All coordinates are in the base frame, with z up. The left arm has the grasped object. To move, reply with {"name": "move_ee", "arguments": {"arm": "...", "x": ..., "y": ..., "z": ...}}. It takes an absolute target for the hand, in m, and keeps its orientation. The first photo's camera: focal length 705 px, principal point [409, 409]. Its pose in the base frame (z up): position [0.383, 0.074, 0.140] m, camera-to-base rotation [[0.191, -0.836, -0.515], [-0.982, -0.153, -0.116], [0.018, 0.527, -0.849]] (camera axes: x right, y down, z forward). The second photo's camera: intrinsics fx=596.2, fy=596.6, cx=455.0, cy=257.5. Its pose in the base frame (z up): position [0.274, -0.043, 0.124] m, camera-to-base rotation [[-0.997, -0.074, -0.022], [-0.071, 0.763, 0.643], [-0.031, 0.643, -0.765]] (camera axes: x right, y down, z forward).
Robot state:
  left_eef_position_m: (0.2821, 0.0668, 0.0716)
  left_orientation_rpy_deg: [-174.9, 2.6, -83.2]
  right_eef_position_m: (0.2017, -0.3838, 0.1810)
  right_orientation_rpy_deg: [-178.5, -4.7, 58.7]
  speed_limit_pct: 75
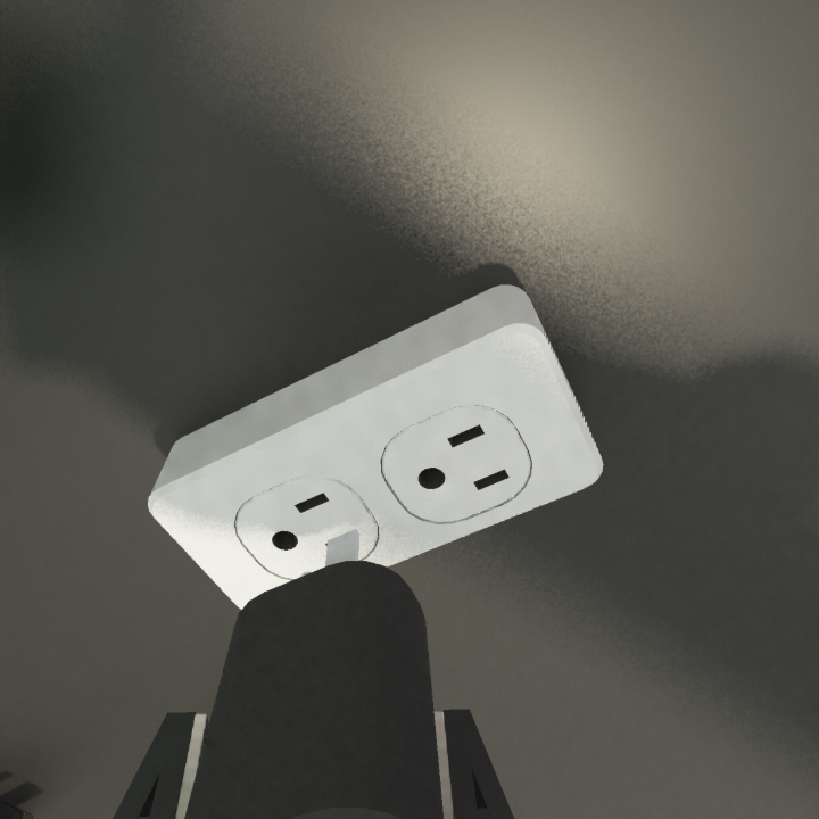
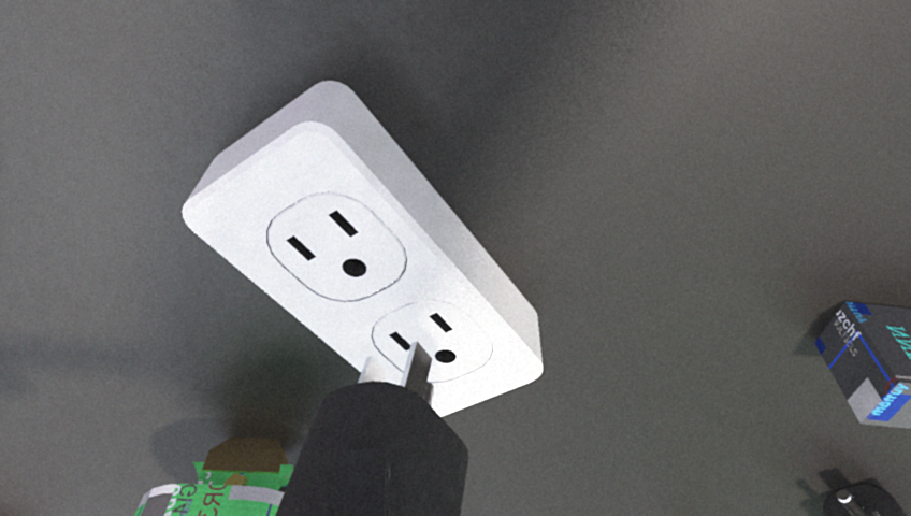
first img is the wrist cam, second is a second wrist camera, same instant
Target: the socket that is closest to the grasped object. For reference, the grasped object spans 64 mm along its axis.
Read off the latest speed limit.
75%
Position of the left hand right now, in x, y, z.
(0.2821, 0.0668, 0.0716)
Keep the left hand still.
{"name": "move_ee", "arguments": {"arm": "left", "x": 0.2821, "y": 0.0668, "z": 0.0716}}
